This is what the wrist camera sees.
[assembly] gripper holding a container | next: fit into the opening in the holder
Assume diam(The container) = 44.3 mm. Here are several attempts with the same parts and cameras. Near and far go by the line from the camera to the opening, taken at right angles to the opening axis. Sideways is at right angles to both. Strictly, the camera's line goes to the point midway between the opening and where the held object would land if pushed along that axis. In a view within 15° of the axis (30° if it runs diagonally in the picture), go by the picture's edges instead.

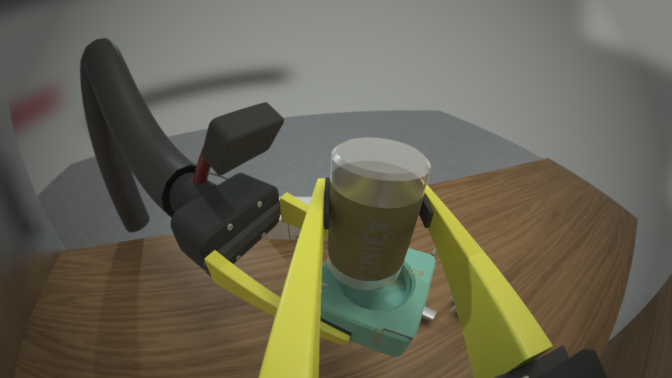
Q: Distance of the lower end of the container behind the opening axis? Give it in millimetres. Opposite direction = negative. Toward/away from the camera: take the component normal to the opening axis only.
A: 2.5
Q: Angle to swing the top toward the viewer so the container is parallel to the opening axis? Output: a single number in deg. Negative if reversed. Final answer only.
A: 1
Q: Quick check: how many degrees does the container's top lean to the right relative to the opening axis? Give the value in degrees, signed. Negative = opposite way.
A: 2
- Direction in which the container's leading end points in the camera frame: [-0.05, 0.86, 0.51]

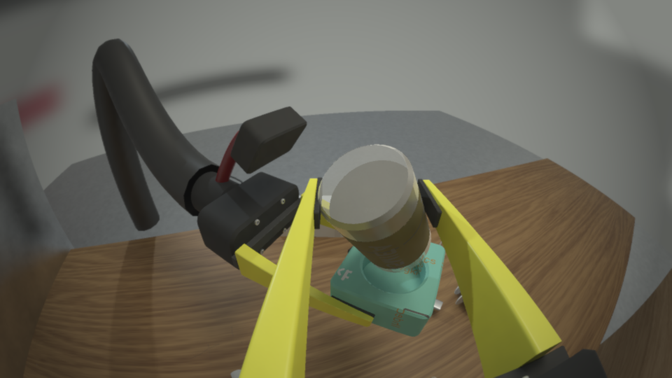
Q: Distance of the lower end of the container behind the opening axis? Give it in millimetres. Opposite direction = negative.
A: 4.4
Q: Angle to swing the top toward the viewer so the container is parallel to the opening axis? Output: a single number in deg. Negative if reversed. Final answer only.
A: -30
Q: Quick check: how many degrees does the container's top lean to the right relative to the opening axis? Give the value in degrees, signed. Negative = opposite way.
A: -17
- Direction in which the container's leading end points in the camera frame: [0.43, 0.54, 0.73]

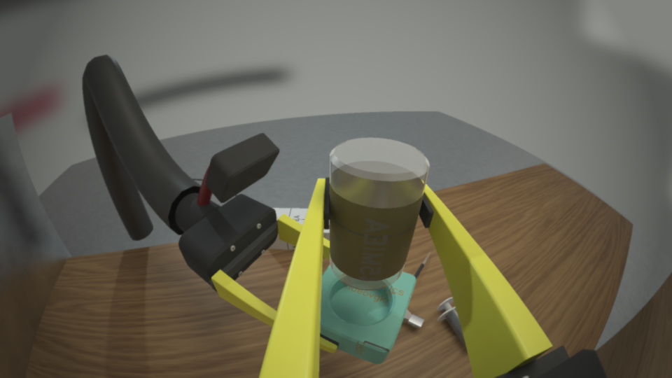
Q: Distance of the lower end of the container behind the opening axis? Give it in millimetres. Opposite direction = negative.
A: 0.0
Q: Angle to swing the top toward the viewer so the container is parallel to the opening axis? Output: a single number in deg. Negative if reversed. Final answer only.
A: 0
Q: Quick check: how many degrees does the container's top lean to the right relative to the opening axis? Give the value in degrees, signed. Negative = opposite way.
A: 0
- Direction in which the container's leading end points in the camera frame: [-0.01, 0.86, 0.51]

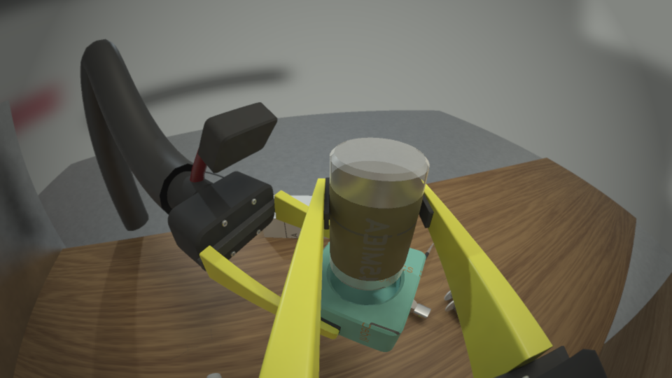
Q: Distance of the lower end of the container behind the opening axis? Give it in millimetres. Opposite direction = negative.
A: 0.3
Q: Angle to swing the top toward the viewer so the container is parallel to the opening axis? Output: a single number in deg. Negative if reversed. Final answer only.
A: 0
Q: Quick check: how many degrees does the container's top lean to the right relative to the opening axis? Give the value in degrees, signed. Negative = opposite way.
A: 0
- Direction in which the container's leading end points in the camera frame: [-0.01, 0.86, 0.51]

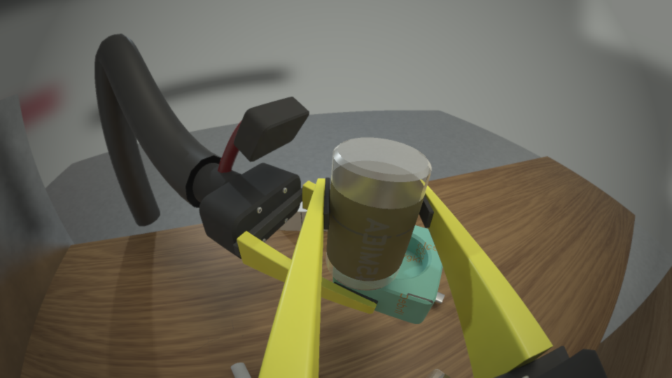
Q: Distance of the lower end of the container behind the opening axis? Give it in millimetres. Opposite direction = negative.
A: -24.1
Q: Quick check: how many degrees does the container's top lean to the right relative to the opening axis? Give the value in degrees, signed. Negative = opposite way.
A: 3
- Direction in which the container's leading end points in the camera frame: [-0.07, 0.85, 0.52]
